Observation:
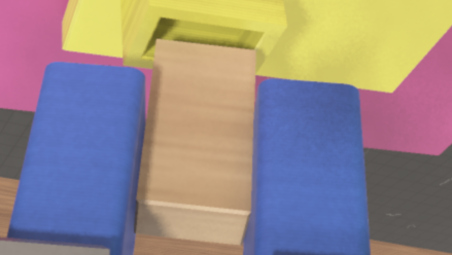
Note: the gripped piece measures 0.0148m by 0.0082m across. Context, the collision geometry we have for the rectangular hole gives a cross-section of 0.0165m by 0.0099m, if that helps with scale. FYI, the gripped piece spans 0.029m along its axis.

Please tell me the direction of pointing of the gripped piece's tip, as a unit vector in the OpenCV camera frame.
[0.07, -0.77, 0.63]
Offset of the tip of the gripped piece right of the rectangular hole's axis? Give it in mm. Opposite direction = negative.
0
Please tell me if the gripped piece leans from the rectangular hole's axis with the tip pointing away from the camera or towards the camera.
away
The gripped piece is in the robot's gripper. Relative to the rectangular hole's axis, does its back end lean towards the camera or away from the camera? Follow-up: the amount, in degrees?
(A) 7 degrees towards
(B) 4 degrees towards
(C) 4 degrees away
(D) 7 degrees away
A
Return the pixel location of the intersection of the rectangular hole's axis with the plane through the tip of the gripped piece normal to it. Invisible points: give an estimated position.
(205,60)
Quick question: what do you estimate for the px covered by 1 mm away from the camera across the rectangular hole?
3.9
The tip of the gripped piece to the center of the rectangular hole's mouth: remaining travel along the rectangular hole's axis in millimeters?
3 mm
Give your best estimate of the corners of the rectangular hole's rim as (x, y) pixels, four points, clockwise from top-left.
(161,18), (265,33), (242,70), (143,57)
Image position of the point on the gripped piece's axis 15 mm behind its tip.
(197,139)
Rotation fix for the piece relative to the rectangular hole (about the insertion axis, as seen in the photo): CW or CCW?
CW
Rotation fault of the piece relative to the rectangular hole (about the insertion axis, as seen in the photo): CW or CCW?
CCW
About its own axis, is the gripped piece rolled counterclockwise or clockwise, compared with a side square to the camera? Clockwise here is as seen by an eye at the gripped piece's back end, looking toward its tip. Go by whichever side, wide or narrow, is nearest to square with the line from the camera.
clockwise
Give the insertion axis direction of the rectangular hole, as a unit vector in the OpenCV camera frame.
[-0.07, -0.84, 0.53]
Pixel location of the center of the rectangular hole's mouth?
(203,46)
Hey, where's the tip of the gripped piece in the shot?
(203,61)
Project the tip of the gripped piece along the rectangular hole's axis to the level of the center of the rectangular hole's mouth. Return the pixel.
(201,46)
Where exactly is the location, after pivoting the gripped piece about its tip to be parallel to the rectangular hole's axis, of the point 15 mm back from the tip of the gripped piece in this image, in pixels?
(212,146)
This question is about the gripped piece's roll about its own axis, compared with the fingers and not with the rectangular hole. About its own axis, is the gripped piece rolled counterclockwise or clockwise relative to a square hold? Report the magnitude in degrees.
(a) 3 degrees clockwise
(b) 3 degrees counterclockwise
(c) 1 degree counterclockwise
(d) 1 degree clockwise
a
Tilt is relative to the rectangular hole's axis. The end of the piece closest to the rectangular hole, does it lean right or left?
It leans right.
